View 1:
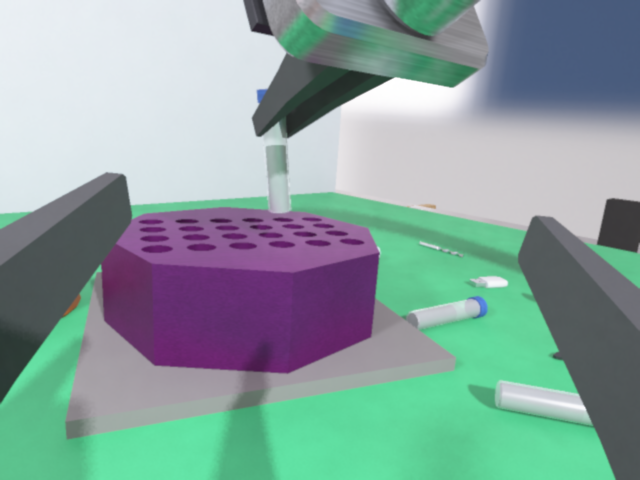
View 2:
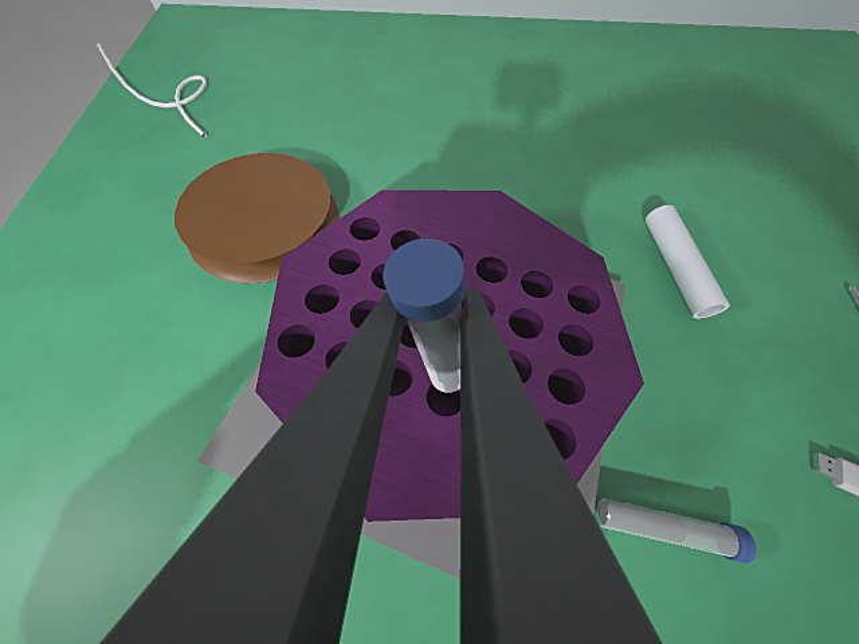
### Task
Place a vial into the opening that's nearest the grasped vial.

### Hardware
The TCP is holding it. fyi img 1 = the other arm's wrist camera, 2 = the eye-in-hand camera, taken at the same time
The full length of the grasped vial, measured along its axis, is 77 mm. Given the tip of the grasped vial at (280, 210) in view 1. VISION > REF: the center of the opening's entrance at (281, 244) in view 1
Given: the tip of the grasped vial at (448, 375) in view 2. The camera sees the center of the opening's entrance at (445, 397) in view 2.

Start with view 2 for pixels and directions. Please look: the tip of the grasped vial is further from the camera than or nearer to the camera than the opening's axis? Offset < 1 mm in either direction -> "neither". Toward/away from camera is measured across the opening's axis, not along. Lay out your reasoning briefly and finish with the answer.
View 2: tip at (448, 375), opening at (445, 397)
View 1: tip at (280, 210), opening at (281, 244)
Let g be the gap along the axis, d the offset away from view 2's camera, and s the offset to the right in view 2
s ≈ -1.2 mm
In view 2 it looks 9.0 mm out along the axis: 0.28 g + 0.96 d + 0.01 s = 9.0
In view 1 it looks 22.0 mm out along the axis: 0.97 g + 0.23 d + 0.1 s = 22.0
Solving: g = 22.1 mm, d = 2.9 mm
Final answer: Further

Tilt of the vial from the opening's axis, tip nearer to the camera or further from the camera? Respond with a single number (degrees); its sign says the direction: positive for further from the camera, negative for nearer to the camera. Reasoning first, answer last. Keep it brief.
Tip at (448, 375)
50 mm back along its center line: (435, 322)
If it were straight, that would be at (463, 318)
The difference has a component of 10.3 px nearer to the camera
At about 3.04 px/mm, that's 10.3 / 3.04 = 3.4 mm
Its rear end leans asin(3.4 / 50) = 4° that way, so its tip points further from the camera
Final answer: 4

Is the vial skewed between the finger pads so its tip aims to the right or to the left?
Right

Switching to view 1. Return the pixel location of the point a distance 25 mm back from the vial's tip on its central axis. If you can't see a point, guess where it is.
(277, 173)

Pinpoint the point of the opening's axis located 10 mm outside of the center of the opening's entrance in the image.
(282, 229)

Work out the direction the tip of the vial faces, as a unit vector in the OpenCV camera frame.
[0.03, 0.93, 0.36]

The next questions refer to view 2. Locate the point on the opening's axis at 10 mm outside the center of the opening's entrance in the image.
(447, 391)

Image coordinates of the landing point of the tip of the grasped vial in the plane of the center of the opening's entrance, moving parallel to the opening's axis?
(444, 390)

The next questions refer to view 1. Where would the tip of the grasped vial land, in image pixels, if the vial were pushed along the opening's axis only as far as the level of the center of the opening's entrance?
(278, 243)
